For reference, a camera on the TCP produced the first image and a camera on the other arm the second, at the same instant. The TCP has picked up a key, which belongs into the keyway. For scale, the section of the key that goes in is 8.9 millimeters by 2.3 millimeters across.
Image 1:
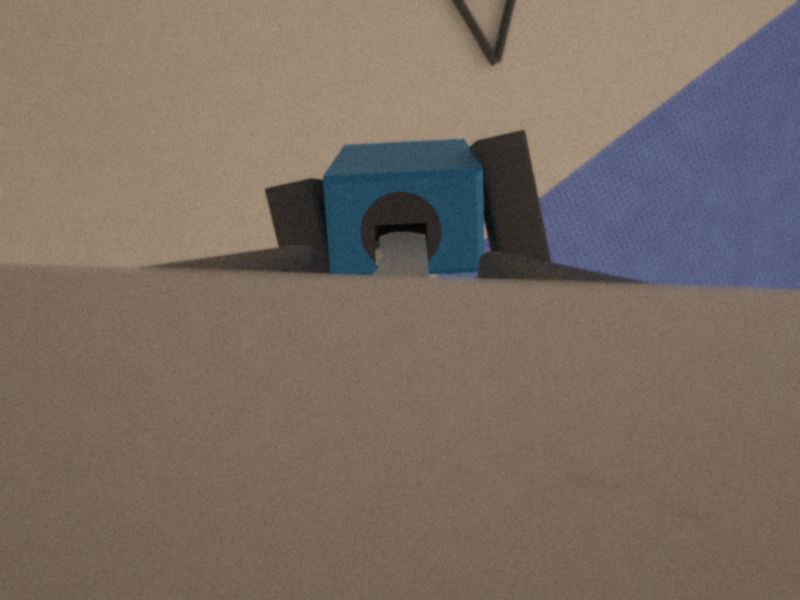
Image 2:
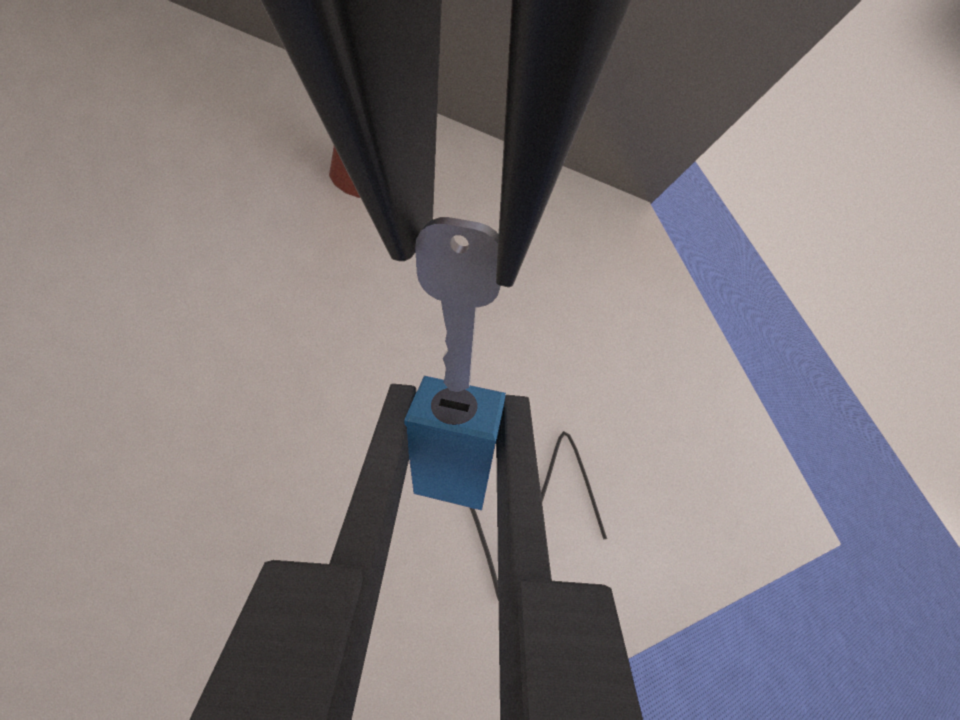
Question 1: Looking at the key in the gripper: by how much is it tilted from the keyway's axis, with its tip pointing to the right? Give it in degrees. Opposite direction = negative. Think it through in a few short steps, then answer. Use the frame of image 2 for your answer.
Tip at (454, 388)
50 mm back along its center line: (461, 234)
If it were straight, that would be at (461, 234)
The difference has a component of 0.3 px to the right
At about 4.83 px/mm, that's 0.3 / 4.83 = 0.1 mm
Its tail end leans asin(0.1 / 50) = 0° that way
Final answer: 0
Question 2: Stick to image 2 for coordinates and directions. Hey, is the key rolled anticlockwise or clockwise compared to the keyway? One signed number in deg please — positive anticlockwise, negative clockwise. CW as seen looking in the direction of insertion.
0
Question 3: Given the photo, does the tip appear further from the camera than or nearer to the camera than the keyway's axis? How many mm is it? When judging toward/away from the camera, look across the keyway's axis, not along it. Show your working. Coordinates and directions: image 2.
Image 2: tip at (454, 388), keyway at (454, 405)
Image 1: tip at (399, 238), keyway at (400, 232)
Let g be the gap along the axis, d the offset away from image 2's camera, and s the offset to the right in image 2
s ≈ 0.0 mm
In image 2 it looks 5.1 mm out along the axis: 0.6 g + 0.8 d = 5.1
In image 1 it looks 1.1 mm out along the axis: 0.21 g - 0.93 d - 0.31 s = 1.1
Solving: g = 7.7 mm, d = 0.6 mm
Final answer: 0.6 mm further
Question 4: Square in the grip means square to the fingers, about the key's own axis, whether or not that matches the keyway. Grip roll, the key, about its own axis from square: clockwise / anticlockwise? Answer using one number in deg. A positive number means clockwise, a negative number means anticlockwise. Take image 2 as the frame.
-5
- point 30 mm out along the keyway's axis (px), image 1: (399, 274)
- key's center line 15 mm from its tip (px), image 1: (398, 259)
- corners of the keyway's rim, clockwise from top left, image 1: (374, 225), (427, 222), (427, 238), (375, 241)
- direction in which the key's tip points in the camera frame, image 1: [0.01, -0.29, 0.96]
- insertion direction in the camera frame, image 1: [0.01, -0.29, 0.96]
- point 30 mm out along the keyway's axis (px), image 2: (457, 335)
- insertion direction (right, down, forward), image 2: [-0.08, 0.70, 0.71]
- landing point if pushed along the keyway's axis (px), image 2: (454, 403)
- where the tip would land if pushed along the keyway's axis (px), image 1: (400, 229)
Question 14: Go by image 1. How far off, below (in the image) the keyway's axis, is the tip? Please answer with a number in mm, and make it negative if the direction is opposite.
-0.5
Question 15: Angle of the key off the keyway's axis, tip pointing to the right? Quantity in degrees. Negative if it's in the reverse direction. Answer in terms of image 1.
0
